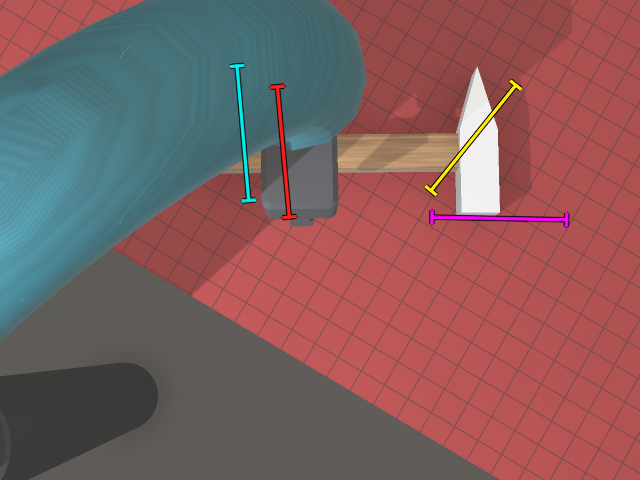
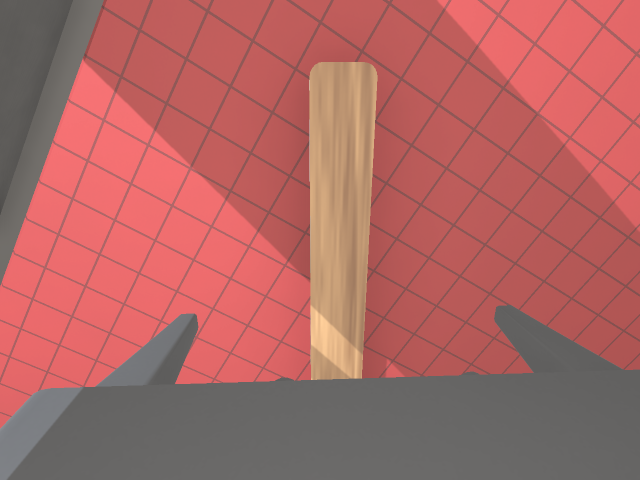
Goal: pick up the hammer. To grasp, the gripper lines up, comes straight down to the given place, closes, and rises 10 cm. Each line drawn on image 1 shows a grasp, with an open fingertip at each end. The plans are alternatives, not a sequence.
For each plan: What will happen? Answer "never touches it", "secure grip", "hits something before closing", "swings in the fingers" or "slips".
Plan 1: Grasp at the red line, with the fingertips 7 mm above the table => swings in the fingers
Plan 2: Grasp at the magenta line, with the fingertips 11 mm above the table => slips
